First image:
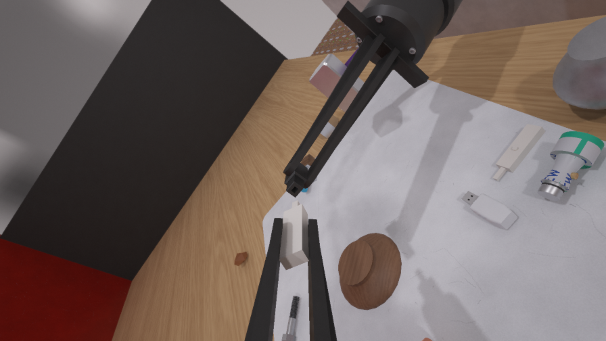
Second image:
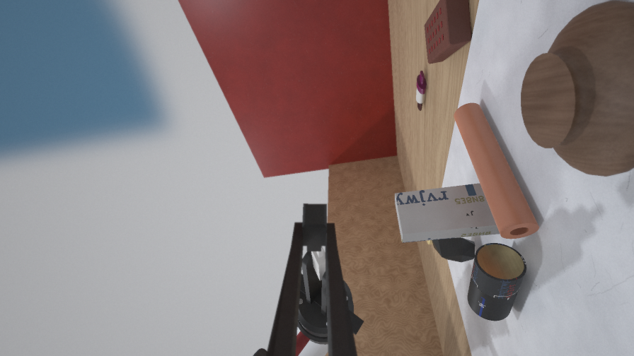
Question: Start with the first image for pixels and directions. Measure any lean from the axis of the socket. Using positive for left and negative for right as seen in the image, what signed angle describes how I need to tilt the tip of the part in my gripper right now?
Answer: -1.8°
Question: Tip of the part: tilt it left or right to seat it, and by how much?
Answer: Right by 1.8°
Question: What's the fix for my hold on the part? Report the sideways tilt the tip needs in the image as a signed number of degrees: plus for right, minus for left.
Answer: 1.8°
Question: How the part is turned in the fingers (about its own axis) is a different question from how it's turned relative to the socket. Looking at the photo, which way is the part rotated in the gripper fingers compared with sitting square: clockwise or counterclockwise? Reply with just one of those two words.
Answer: counterclockwise
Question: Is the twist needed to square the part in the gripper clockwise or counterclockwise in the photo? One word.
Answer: clockwise
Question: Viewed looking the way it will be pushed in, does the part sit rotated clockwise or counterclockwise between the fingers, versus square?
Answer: counterclockwise
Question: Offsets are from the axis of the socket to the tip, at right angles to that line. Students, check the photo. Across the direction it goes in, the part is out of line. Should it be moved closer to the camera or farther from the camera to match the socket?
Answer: Closer
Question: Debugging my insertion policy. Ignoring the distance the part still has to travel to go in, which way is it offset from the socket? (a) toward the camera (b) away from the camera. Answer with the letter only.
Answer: b
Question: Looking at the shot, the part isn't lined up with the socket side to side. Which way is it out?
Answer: Right
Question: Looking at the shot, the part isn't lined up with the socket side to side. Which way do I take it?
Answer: Left
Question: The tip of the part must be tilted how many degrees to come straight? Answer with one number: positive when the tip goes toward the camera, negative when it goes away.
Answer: -1.8°
